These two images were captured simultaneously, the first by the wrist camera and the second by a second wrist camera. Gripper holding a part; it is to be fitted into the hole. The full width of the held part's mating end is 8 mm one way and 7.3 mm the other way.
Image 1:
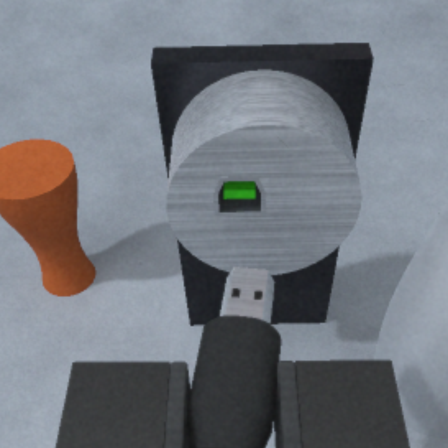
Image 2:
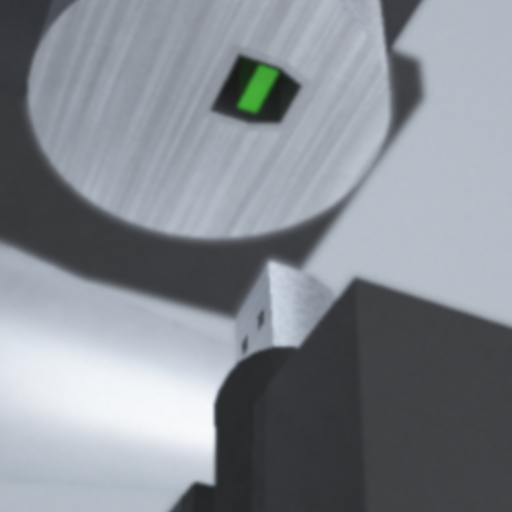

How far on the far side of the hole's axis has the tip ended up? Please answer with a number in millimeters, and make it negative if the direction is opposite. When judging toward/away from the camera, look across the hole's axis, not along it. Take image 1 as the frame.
-4
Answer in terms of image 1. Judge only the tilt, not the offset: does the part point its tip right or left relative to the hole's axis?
right
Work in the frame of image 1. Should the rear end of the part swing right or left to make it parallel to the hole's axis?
right
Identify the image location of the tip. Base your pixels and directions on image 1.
(250, 282)
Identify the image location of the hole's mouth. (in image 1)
(239, 197)
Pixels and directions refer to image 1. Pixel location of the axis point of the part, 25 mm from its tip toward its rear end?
(230, 415)
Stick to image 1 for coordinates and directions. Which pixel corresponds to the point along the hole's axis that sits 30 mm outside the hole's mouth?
(241, 313)
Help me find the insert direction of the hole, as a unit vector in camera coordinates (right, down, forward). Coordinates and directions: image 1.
[-0.01, -0.80, 0.60]
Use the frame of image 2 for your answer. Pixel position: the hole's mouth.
(257, 93)
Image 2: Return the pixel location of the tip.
(286, 299)
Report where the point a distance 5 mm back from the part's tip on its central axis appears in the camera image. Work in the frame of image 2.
(289, 337)
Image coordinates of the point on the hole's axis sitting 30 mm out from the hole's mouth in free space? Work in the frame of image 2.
(249, 305)
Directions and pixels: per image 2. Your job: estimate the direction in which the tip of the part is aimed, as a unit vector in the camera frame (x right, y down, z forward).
[-0.07, -0.72, 0.69]
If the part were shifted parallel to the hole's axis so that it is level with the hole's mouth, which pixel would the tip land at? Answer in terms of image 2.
(288, 116)
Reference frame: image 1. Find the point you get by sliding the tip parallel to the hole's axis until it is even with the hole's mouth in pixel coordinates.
(247, 179)
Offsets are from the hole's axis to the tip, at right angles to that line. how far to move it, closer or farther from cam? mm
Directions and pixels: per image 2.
closer, 3 mm
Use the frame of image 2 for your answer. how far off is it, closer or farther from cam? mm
farther, 3 mm
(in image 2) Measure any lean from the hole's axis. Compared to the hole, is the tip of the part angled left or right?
Left.
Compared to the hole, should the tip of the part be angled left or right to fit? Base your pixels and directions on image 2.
Right.
